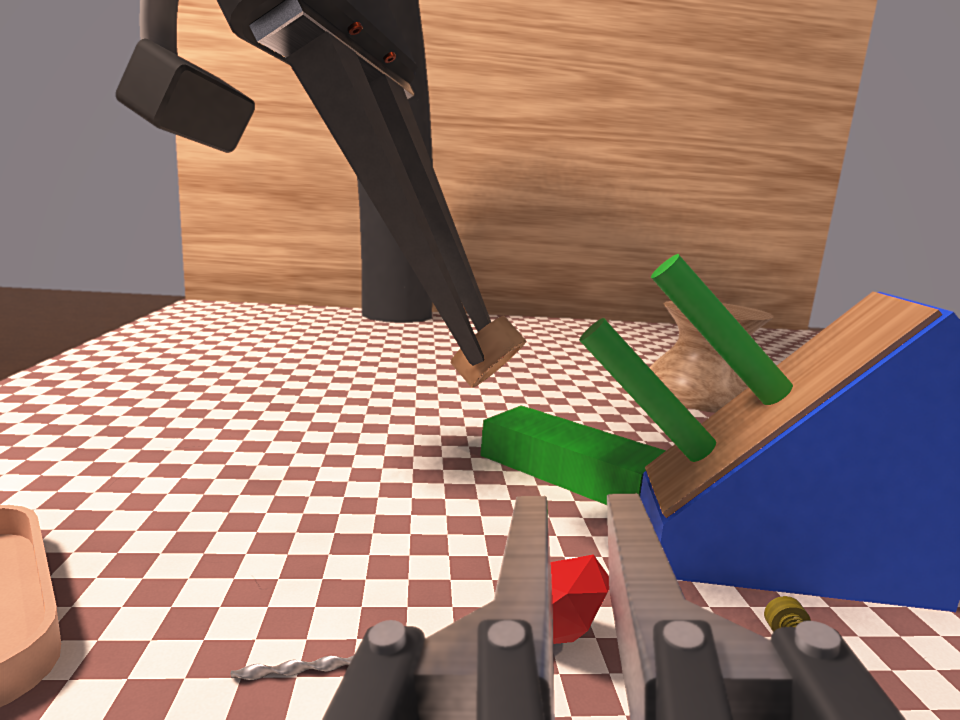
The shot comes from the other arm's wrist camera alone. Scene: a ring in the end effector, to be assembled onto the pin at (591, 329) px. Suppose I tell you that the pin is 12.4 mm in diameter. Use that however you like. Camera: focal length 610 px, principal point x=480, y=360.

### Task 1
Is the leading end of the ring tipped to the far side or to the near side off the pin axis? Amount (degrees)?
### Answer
Near side, 14°
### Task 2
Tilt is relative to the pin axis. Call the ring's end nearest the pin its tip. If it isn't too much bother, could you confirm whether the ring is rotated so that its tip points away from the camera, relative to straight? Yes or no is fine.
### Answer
No
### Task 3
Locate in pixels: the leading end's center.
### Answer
x=499, y=364
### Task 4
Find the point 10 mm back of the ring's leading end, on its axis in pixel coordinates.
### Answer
x=482, y=345
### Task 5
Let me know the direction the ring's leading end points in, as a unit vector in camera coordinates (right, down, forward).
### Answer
[0.65, 0.75, -0.13]
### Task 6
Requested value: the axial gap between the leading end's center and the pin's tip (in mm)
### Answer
13.3 mm
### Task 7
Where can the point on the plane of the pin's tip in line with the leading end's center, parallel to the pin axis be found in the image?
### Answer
x=523, y=389
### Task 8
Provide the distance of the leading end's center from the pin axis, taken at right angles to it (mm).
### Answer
34.5 mm
